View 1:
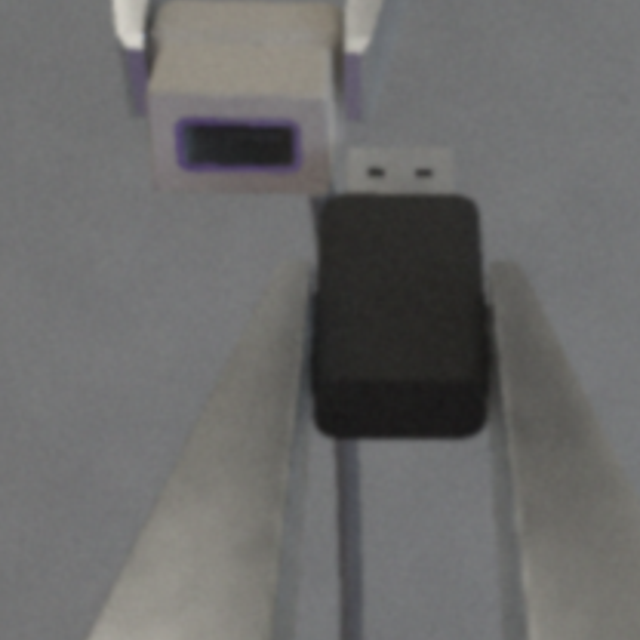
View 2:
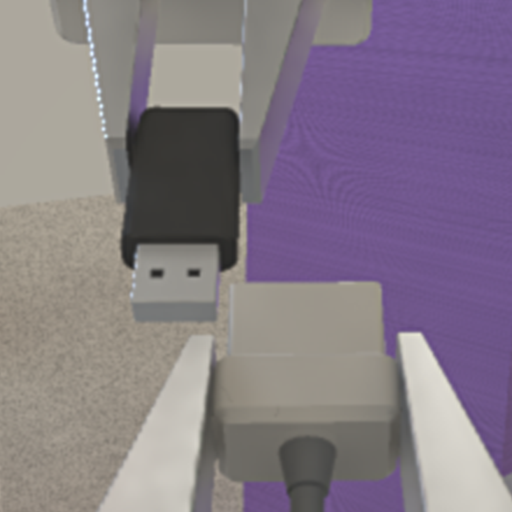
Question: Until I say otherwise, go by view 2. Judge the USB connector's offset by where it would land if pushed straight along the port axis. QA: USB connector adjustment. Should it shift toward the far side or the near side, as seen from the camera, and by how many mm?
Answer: Near side, 3 mm
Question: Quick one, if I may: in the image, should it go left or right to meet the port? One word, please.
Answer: right
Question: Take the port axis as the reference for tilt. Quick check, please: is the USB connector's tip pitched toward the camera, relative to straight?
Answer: Yes
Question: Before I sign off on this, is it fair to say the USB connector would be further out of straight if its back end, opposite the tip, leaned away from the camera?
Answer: Yes
